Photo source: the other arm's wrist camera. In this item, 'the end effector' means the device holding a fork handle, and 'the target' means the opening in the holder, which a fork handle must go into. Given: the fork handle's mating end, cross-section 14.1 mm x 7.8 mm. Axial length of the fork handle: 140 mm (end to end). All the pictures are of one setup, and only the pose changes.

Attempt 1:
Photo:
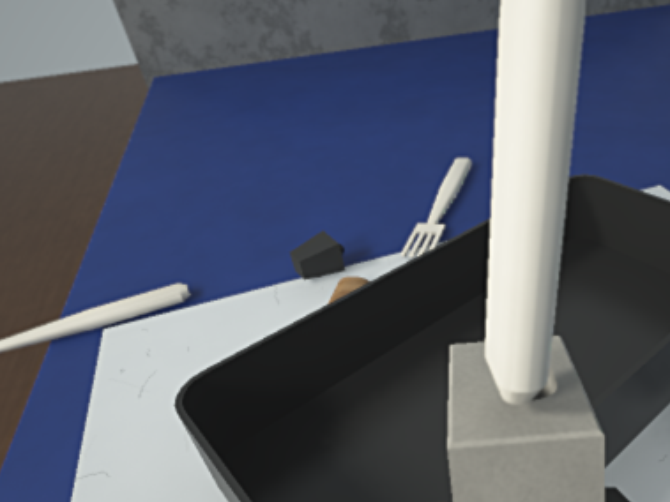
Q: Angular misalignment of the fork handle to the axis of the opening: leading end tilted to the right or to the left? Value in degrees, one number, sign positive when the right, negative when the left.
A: -6.2

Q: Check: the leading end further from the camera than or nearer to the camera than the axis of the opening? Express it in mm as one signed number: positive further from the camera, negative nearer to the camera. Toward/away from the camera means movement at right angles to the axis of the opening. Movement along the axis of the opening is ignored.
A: -9

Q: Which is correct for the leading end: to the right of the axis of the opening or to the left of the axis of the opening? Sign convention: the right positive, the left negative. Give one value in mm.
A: -2
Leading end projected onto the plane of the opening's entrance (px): [514, 404]

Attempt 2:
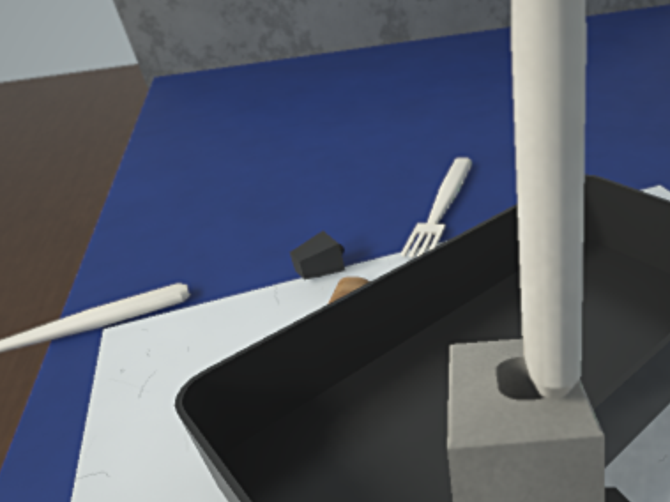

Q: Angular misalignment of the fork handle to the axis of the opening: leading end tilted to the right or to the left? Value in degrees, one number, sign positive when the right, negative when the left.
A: -0.8

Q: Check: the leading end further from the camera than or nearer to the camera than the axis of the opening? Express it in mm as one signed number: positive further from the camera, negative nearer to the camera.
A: -4

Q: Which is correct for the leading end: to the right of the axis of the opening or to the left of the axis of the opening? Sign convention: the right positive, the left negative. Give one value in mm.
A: 4
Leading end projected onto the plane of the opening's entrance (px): [551, 386]

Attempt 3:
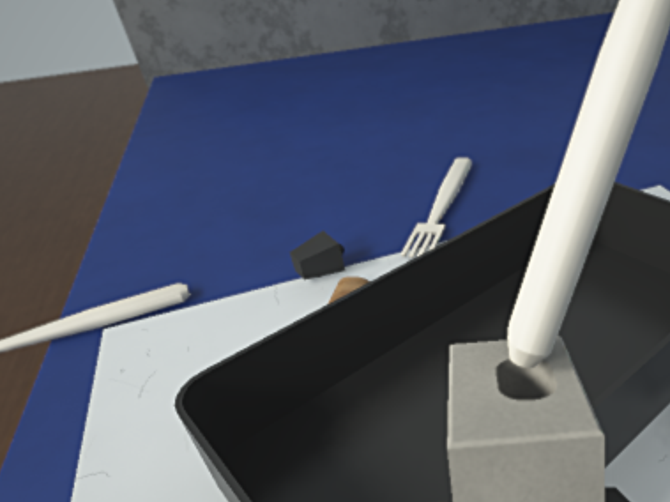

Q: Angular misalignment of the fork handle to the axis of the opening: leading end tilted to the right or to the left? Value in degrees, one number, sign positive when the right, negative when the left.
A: -20.3

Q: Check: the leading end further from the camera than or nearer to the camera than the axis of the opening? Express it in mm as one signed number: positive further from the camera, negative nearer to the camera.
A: 6

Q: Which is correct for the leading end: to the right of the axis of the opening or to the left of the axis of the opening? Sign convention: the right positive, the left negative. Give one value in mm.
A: 0
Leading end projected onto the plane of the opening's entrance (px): [522, 361]
